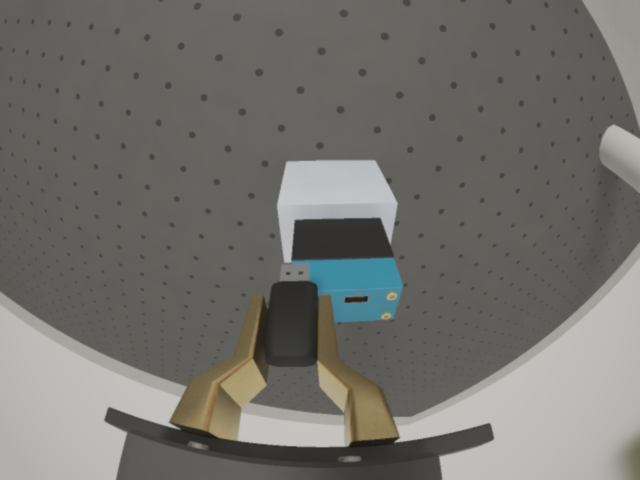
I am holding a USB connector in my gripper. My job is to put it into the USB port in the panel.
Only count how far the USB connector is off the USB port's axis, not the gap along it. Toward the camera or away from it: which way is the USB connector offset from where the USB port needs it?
Toward
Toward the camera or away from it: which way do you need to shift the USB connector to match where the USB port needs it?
Away
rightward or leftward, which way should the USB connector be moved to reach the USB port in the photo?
rightward
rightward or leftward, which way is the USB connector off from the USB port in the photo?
leftward
